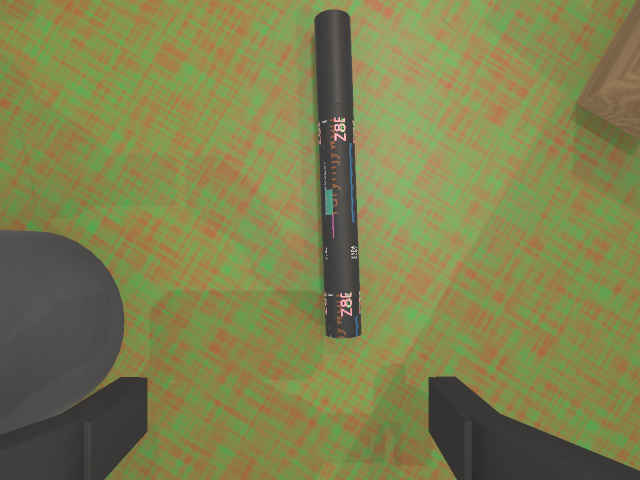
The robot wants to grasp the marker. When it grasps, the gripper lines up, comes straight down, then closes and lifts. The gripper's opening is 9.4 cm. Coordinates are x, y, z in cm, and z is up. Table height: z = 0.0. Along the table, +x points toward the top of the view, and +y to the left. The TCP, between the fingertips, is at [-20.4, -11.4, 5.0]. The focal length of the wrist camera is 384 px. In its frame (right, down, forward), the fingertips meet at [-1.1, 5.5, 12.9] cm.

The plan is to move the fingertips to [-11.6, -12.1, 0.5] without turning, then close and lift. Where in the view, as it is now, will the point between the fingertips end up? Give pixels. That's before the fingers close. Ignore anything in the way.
[310, 168]

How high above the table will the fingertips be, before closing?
0.5 cm

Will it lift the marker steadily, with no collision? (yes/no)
yes

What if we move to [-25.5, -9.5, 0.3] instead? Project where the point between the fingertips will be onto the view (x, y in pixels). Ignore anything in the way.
[254, 472]

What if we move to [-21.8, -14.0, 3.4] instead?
[358, 425]
